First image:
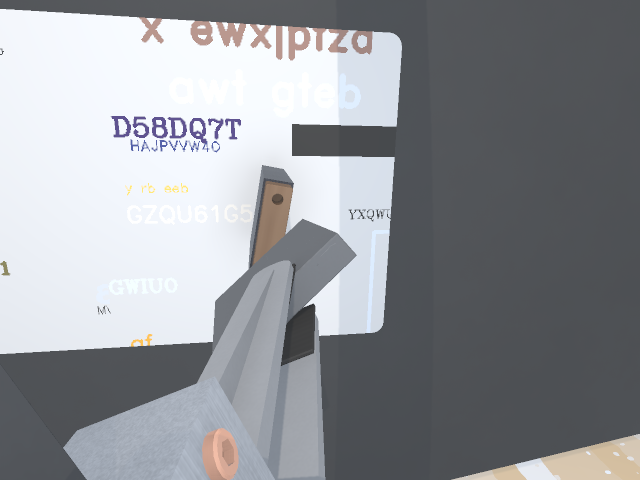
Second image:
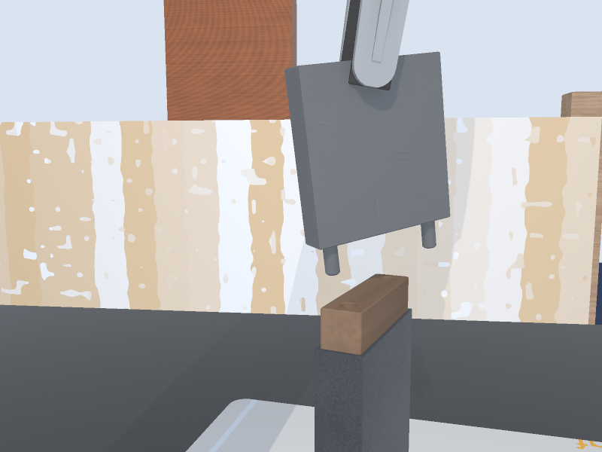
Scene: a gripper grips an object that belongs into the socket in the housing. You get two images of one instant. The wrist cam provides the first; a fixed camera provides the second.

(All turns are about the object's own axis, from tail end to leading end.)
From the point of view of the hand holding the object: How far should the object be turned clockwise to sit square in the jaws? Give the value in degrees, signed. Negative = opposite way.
17
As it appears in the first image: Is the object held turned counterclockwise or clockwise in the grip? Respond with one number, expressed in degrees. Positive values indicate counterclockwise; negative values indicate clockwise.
17
